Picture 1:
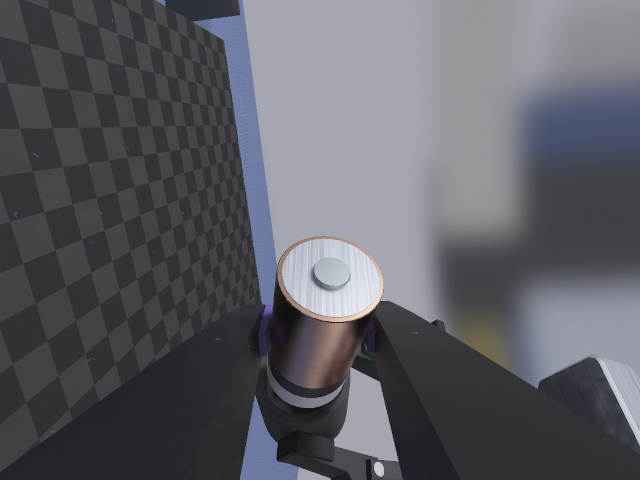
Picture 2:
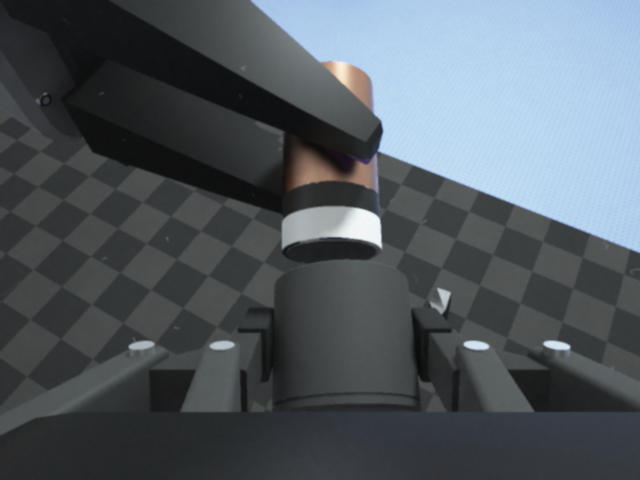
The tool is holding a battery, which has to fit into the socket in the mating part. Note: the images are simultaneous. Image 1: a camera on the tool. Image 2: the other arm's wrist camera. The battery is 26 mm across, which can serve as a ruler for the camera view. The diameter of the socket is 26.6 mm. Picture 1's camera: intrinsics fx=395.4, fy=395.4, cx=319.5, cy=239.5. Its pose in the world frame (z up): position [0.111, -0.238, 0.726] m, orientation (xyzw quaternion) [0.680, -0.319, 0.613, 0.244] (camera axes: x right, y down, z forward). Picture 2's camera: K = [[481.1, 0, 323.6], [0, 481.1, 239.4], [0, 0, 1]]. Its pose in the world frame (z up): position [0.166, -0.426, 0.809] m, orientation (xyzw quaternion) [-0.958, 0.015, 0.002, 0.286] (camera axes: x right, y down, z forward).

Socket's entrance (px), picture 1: (301, 372)
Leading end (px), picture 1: (306, 368)
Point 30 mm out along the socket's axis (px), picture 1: (297, 327)
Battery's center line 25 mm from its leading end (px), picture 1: (316, 328)
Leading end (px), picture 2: (331, 253)
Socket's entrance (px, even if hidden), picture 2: (340, 285)
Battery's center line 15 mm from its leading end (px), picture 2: (330, 200)
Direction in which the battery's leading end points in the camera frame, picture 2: [0.01, 0.95, -0.30]
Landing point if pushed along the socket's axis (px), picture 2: (332, 282)
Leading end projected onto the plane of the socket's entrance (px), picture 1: (307, 378)

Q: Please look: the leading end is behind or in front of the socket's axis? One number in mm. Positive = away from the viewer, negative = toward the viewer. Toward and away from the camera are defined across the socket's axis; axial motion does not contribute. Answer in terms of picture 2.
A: -2

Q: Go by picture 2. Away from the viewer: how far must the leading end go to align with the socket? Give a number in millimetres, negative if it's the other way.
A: 2

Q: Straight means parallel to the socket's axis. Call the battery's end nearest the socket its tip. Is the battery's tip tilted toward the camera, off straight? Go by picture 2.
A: No.

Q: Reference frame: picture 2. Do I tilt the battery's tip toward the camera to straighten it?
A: Yes.

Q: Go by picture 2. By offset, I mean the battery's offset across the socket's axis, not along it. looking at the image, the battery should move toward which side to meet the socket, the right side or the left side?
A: the right side

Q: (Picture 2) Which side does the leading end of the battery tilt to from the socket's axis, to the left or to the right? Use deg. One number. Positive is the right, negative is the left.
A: -1.0

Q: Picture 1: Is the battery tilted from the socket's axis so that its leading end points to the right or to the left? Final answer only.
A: Left

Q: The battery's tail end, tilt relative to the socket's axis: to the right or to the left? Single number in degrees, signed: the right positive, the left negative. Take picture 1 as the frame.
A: 8.6
